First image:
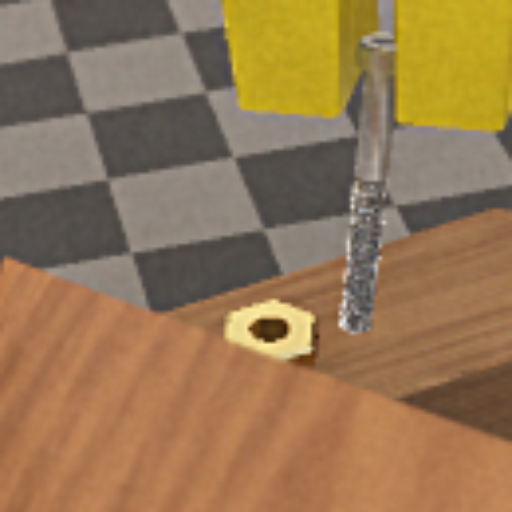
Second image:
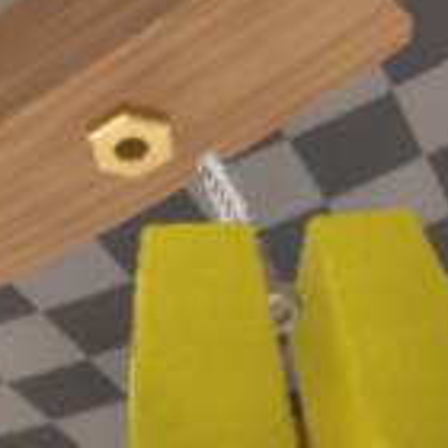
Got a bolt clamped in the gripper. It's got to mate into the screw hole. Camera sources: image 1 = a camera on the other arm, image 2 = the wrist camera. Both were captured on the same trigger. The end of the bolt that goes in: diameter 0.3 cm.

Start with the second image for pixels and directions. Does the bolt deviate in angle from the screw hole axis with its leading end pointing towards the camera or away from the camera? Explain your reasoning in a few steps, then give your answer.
If it were straight, the bolt would be seen about 46° from end-on
It's seen about 33° from end-on
Its tail end leans 46 - 33 = 13° towards the camera, so its leading end points away from the camera
So: Away
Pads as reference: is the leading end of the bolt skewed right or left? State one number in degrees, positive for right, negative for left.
-4
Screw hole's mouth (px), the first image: [269, 329]
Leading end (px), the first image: [355, 326]
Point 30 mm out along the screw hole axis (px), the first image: [255, 49]
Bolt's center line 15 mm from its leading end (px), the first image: [371, 172]
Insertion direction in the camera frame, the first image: [0.10, 0.78, 0.62]
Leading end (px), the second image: [211, 163]
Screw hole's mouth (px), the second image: [131, 149]
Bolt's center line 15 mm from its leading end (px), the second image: [244, 240]
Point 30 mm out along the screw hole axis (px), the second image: [158, 380]
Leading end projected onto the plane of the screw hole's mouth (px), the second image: [208, 149]
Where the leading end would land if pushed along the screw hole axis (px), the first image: [355, 345]
